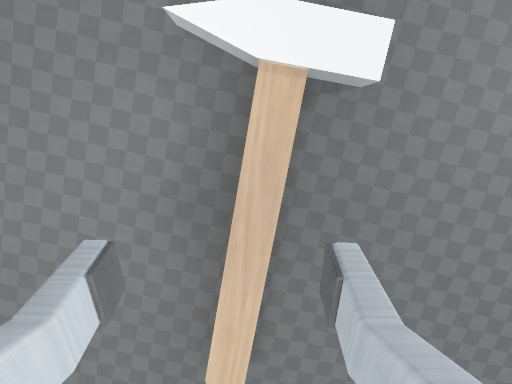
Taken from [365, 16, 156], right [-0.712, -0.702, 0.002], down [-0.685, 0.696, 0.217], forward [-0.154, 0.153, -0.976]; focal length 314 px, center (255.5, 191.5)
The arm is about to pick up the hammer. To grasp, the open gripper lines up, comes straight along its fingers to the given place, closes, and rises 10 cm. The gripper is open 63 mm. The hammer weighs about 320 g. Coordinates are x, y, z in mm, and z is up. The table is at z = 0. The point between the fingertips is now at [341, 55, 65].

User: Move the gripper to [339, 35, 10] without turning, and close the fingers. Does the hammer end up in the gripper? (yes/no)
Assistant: yes

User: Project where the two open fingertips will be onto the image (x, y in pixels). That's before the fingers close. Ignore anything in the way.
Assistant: [200, 188] and [333, 190]

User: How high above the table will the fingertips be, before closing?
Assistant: 10 mm

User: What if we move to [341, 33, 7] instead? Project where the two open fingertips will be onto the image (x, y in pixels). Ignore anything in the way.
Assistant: [200, 181] and [330, 182]

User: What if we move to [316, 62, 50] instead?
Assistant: [177, 303] and [345, 305]

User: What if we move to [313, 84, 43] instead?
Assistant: [151, 332] and [305, 334]

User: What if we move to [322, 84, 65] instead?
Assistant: [111, 359] and [298, 361]
